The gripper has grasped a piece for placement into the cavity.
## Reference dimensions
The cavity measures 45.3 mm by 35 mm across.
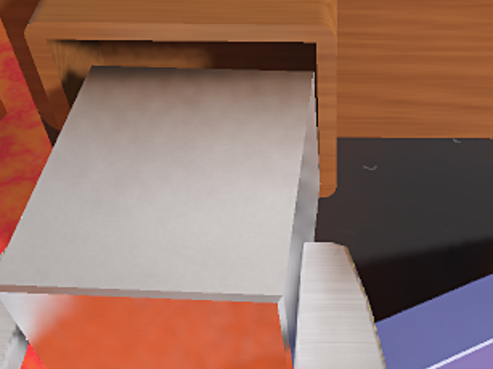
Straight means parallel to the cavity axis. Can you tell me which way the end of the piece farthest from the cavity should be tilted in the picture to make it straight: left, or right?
Right
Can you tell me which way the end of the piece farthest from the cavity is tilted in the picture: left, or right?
Left
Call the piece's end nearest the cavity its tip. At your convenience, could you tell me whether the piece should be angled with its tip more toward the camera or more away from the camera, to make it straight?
Away
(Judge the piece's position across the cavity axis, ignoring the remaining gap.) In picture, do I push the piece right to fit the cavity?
No
